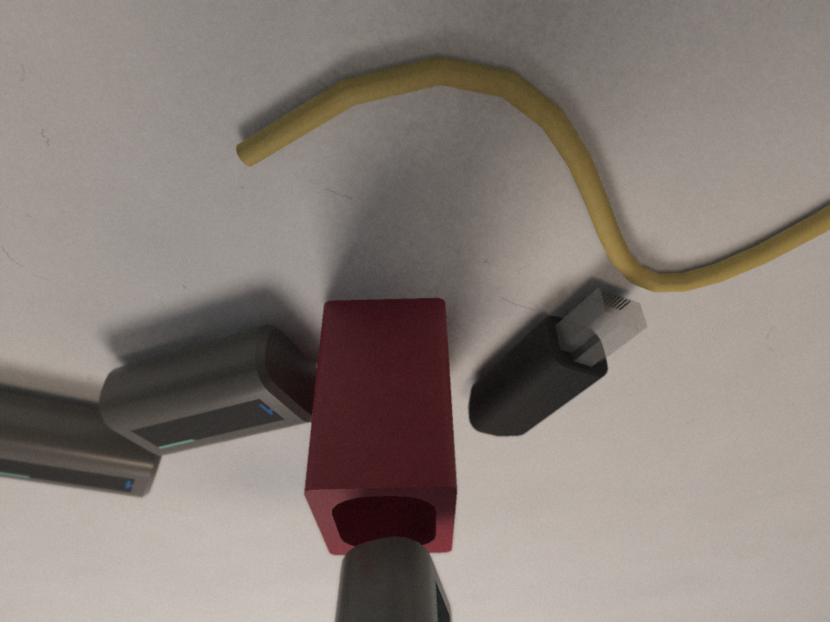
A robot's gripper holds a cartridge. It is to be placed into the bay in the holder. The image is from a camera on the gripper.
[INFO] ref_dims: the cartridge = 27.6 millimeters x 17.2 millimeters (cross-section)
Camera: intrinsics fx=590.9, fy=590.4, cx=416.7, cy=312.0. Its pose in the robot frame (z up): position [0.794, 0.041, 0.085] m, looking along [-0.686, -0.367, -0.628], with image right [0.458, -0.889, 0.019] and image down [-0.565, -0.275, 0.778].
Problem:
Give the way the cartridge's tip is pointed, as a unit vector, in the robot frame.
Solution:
[-0.39, -0.20, -0.90]
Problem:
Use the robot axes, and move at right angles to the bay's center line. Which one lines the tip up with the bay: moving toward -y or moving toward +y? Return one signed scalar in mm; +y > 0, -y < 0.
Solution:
3
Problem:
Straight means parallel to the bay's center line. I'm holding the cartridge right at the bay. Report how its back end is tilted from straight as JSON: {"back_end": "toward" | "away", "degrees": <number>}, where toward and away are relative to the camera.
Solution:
{"back_end": "toward", "degrees": 26}
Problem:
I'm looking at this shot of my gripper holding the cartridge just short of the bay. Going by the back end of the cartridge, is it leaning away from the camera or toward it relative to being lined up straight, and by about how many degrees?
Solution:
Toward the camera, 26°
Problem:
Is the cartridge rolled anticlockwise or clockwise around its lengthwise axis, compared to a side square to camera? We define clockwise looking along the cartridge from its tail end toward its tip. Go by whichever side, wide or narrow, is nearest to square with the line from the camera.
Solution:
Anticlockwise
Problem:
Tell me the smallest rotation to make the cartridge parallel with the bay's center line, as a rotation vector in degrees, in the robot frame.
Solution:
[12, -23, 0]
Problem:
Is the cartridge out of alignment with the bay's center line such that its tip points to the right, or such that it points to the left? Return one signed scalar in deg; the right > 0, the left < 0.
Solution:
1
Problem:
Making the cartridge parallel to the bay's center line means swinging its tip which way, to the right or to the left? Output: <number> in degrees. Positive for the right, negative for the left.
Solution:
-1
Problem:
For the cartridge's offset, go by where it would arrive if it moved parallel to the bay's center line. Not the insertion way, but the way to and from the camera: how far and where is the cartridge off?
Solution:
2 mm too far from the camera
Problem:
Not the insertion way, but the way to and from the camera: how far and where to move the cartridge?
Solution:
2 mm closer to the camera
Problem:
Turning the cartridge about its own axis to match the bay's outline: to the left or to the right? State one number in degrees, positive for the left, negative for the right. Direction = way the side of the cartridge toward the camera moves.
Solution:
-15
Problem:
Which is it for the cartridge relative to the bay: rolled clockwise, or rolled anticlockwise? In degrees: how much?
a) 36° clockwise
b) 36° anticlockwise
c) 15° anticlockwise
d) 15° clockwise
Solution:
c
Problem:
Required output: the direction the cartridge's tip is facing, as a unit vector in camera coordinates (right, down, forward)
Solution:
[-0.02, -0.43, 0.90]
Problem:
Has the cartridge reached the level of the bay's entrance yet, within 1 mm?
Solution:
No
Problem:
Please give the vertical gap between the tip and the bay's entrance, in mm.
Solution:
11
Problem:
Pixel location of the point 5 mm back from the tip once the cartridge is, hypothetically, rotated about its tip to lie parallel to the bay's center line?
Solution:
(397,612)
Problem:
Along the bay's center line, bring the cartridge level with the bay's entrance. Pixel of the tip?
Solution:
(397,527)
